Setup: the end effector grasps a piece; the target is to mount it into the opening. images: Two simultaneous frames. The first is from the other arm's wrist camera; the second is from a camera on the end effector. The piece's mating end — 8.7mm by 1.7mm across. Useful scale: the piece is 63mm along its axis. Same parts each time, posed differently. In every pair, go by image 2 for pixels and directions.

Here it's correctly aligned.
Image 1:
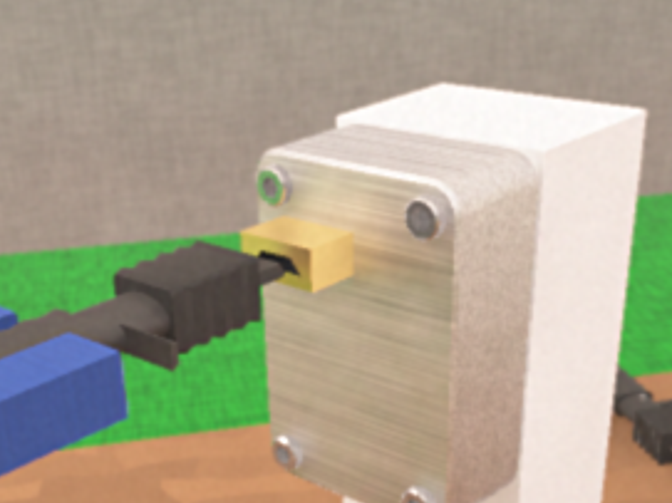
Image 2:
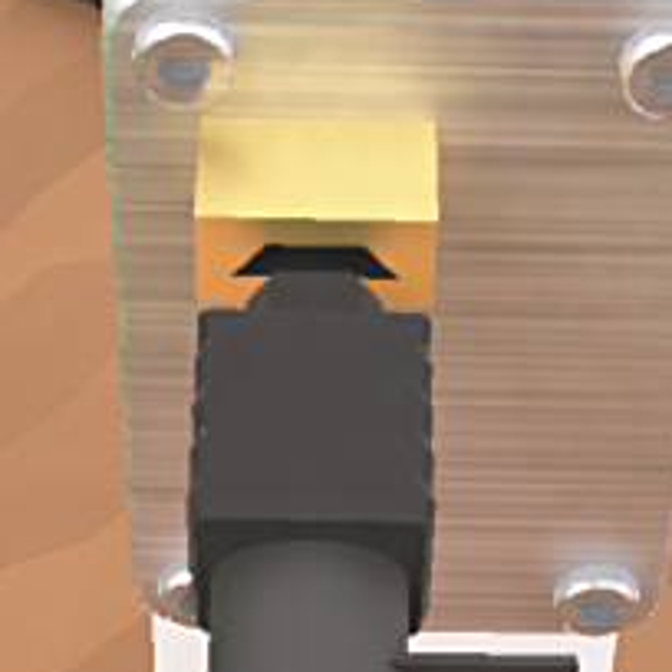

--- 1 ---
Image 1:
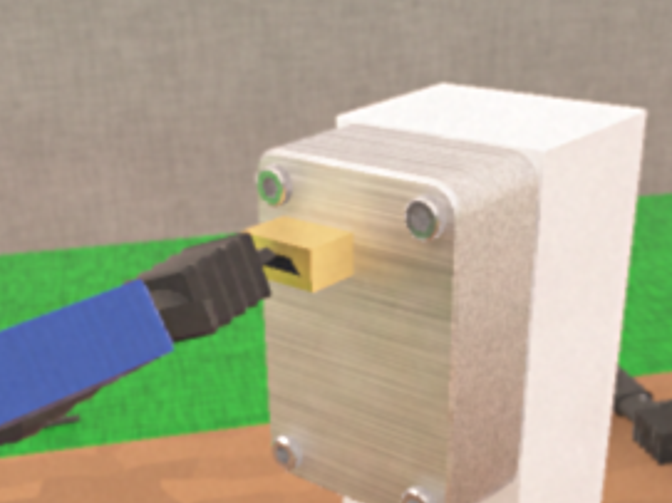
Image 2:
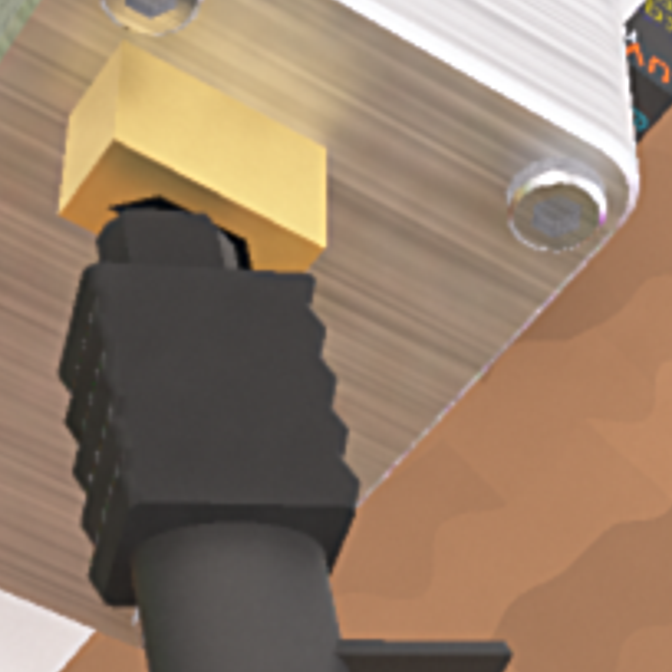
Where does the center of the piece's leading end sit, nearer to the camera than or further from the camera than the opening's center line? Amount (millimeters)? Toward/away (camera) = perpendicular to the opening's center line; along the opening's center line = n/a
2.3 mm nearer
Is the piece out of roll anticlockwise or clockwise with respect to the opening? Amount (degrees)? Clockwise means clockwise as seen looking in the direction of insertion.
19 degrees anticlockwise
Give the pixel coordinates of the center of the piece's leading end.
(165, 218)
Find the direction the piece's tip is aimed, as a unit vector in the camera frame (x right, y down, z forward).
[-0.17, -0.84, 0.51]
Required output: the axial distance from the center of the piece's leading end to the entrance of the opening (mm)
1.7

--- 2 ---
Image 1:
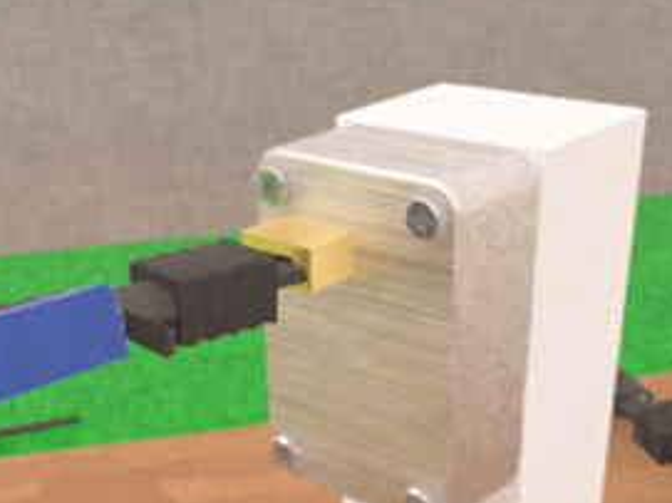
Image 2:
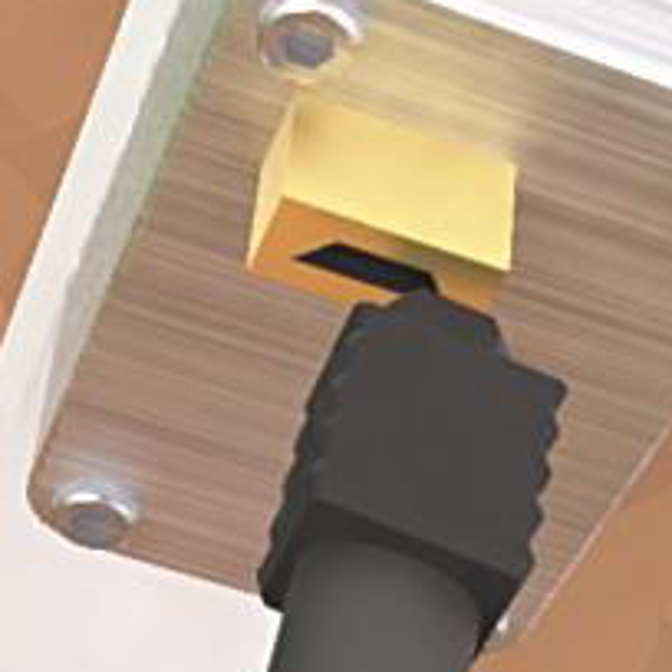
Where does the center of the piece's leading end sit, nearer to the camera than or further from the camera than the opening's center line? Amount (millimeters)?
1.3 mm further
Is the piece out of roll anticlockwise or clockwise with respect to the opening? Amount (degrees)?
1 degree anticlockwise
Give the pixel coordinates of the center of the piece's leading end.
(455, 310)
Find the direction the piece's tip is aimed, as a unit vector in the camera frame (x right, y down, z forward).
[0.18, -0.74, 0.65]
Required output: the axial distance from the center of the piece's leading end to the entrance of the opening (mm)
1.6

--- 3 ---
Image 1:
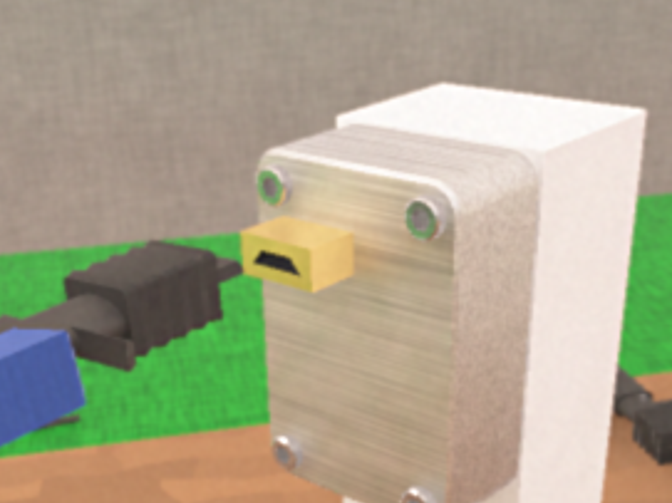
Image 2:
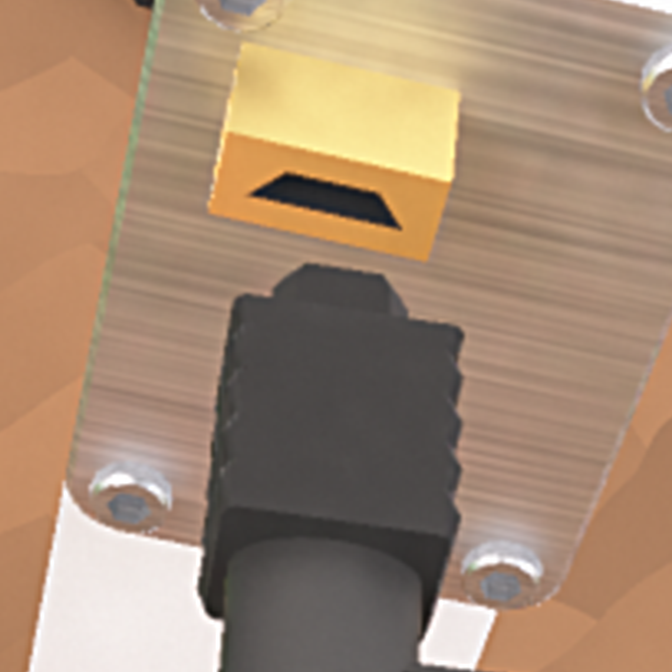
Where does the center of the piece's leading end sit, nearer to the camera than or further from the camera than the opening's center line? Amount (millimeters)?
3.4 mm nearer
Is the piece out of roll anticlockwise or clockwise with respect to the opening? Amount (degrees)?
3 degrees anticlockwise
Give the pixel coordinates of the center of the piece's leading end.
(343, 276)
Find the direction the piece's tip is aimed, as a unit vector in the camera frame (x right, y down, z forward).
[0.04, -0.78, 0.62]
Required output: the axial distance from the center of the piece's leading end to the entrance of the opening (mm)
11.8

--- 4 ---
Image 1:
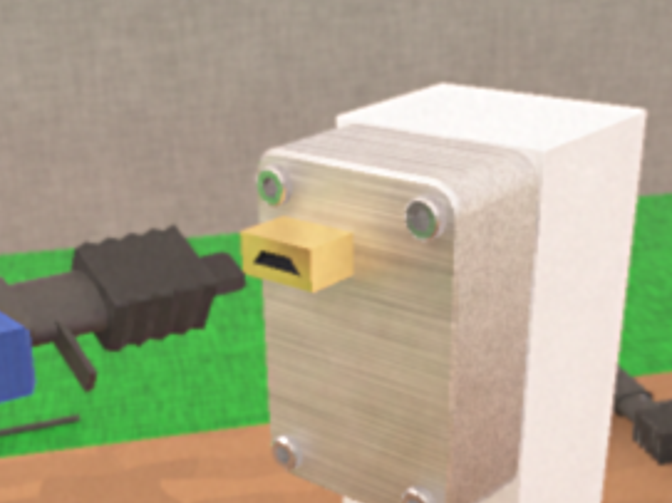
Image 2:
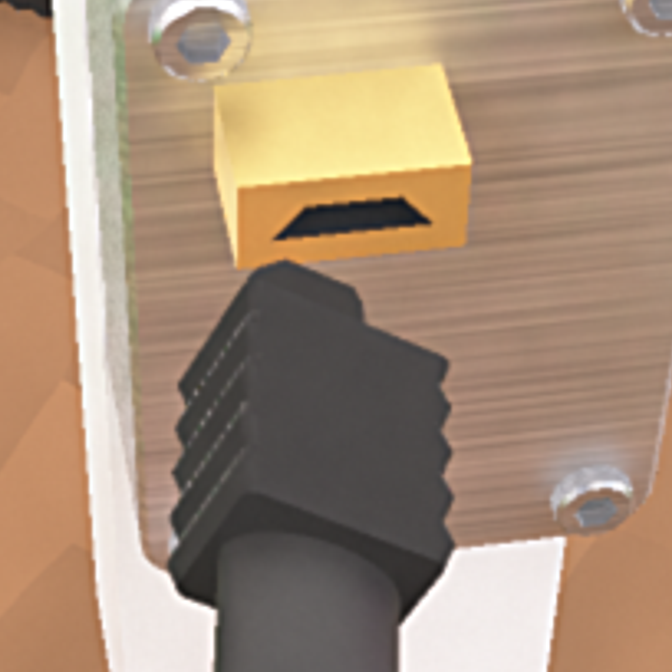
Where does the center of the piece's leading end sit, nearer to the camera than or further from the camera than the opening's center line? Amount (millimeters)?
0.8 mm nearer
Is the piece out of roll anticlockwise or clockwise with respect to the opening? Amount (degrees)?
27 degrees clockwise
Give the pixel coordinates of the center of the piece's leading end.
(315, 280)
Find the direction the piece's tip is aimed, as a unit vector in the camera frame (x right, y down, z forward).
[0.01, -0.78, 0.63]
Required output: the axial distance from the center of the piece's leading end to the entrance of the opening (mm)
5.5

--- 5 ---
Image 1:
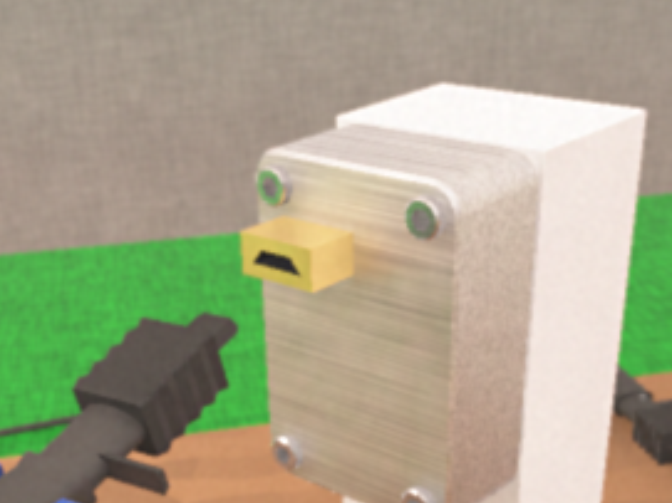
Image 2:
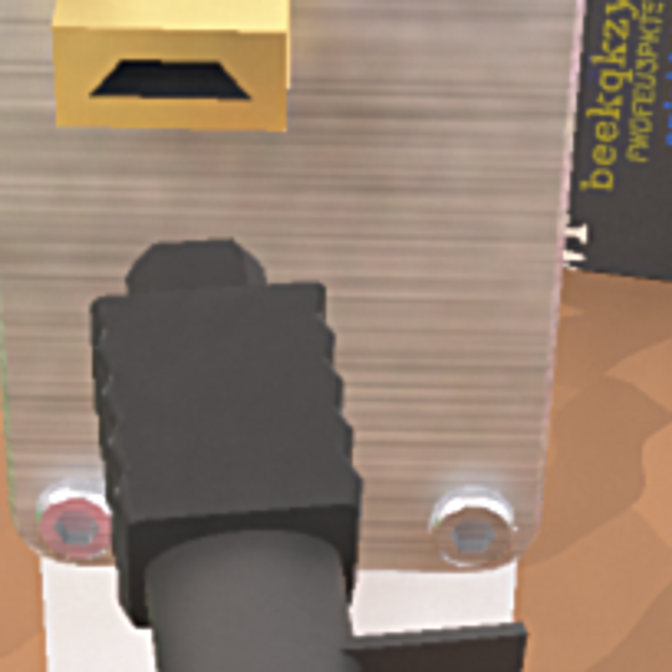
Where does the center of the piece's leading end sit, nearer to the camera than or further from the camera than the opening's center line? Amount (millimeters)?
3.9 mm further
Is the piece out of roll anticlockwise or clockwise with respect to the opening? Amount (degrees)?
0 degrees
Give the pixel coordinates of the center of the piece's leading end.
(192, 248)
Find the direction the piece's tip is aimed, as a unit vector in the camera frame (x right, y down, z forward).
[-0.14, -0.81, 0.57]
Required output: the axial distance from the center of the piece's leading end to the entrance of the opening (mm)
15.2
